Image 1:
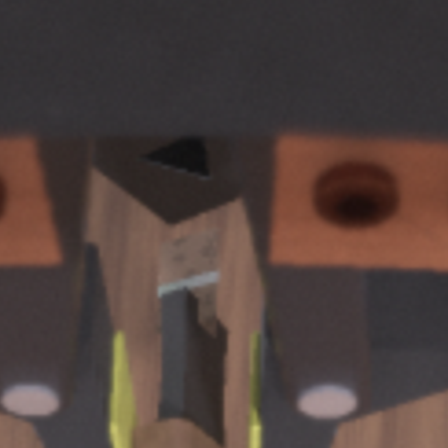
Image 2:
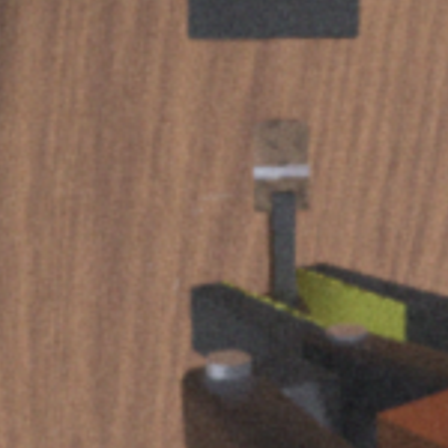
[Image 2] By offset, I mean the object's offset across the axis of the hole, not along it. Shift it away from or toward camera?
Toward

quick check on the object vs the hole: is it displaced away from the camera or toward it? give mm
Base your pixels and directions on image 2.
away from the camera, 4 mm

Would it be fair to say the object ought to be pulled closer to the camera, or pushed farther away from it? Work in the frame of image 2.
pulled
